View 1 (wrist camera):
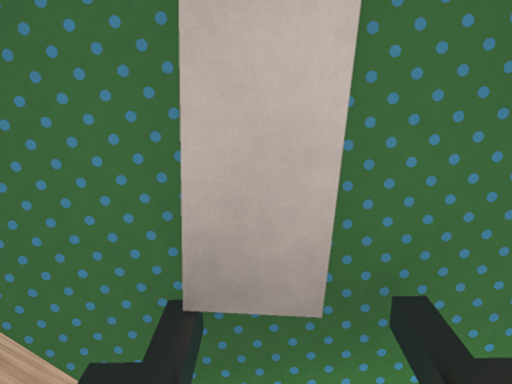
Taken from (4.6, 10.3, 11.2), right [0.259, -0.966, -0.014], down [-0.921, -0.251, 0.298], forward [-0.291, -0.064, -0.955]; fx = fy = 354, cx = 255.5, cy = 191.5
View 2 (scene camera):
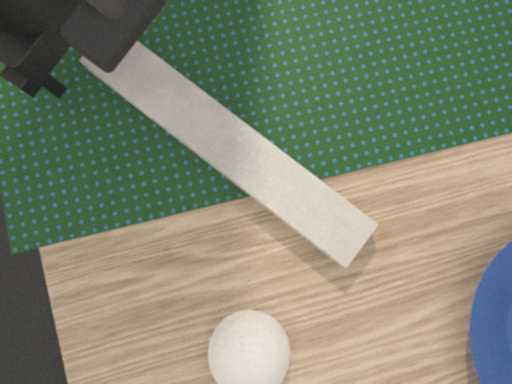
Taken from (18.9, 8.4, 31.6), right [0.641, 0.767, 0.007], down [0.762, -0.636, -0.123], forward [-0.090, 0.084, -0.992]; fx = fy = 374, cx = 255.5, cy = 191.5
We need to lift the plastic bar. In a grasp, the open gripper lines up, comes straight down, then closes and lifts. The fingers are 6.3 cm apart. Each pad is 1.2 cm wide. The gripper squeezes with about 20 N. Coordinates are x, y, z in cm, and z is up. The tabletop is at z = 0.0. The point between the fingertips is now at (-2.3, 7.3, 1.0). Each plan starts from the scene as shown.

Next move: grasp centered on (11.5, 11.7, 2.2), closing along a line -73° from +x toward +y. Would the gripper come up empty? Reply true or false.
true

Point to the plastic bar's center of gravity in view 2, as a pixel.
(225, 143)

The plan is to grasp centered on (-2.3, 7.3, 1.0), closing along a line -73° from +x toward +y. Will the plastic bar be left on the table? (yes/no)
yes

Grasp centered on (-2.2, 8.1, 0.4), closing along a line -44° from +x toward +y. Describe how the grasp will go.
It slips out as the fingers close.

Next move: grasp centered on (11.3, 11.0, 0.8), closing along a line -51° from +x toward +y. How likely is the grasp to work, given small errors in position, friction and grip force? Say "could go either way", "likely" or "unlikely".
could go either way

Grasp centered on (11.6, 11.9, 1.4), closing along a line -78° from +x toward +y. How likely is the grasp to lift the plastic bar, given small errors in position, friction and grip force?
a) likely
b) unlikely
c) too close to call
a

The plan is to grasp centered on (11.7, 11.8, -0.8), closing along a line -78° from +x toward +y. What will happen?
A finger hits the table on the way in.

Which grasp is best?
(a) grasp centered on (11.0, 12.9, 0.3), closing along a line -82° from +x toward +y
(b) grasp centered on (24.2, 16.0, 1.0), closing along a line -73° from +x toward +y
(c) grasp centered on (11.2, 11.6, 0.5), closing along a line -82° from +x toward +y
(c)
